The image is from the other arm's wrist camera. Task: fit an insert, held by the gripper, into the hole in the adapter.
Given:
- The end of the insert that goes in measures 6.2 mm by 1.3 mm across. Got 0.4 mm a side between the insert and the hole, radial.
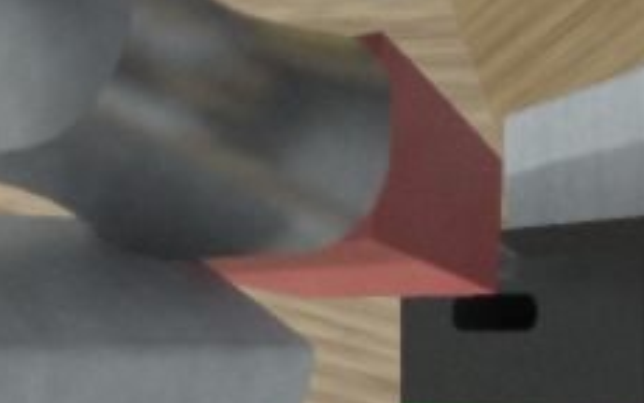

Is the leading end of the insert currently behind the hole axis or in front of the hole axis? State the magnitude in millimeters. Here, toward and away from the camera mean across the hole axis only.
in front, 2.2 mm
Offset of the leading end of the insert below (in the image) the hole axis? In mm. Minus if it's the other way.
-2.3
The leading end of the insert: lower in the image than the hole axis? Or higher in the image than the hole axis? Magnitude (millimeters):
higher, 2.3 mm
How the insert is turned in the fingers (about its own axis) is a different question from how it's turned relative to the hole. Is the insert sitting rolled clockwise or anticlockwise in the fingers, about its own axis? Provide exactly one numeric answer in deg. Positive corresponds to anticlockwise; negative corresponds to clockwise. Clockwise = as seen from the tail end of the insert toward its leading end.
24
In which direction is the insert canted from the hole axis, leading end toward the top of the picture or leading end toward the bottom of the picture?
down
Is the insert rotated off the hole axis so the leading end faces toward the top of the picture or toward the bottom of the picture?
down
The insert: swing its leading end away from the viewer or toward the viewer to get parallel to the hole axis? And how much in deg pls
toward, 18°
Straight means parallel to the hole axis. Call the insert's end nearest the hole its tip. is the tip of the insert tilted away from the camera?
yes
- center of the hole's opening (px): (493,312)
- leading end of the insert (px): (475,269)
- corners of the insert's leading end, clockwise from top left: (433,260), (519,257), (518,278), (432,281)
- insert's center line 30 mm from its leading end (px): (94,88)
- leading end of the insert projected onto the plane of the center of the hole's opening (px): (521,271)
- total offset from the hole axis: 3.2 mm
